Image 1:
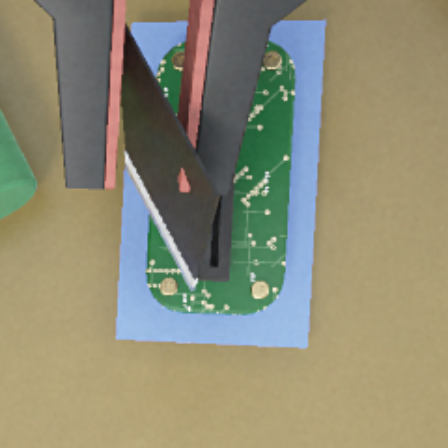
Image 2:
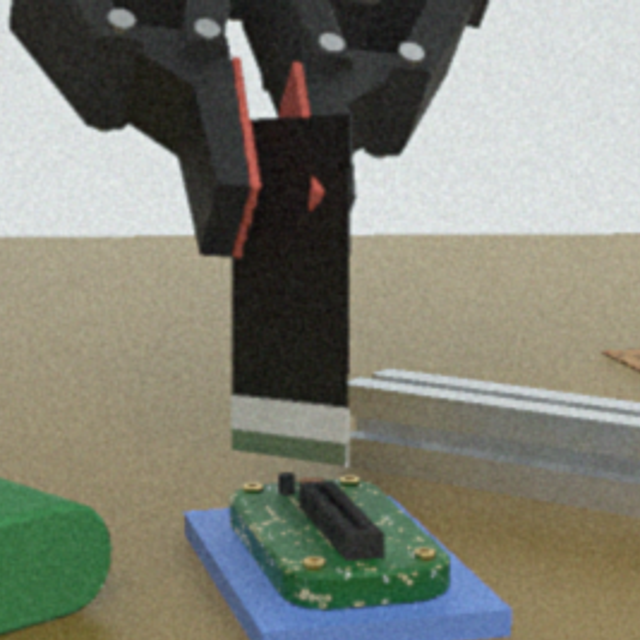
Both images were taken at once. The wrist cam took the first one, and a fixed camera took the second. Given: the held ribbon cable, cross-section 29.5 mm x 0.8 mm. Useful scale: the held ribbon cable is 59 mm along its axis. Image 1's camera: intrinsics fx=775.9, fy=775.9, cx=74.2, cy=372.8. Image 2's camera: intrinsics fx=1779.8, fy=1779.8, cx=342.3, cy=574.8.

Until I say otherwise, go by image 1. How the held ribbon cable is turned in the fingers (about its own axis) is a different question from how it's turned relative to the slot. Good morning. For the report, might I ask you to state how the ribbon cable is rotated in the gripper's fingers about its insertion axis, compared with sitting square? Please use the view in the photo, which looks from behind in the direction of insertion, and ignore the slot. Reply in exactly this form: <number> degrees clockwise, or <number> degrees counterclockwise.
30 degrees counterclockwise
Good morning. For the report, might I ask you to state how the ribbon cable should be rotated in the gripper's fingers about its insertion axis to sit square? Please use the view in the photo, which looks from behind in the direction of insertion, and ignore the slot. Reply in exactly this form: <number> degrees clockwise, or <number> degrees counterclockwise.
30 degrees clockwise
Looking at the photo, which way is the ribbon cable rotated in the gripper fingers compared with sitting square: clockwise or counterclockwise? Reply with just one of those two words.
counterclockwise
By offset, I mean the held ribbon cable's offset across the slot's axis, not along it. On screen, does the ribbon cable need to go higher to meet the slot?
Yes
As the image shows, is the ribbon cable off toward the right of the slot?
No
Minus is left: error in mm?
-12.2 mm
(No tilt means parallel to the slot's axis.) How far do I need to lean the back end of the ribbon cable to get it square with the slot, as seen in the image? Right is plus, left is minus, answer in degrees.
-3°
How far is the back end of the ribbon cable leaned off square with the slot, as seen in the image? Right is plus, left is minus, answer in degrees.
3°
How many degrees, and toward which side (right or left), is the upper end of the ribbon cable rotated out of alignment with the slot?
3° to the right
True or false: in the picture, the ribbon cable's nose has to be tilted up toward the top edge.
True
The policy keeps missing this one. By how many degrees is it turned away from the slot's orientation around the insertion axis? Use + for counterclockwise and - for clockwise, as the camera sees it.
30°
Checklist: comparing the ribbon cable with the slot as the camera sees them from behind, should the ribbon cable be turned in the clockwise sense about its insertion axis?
Yes
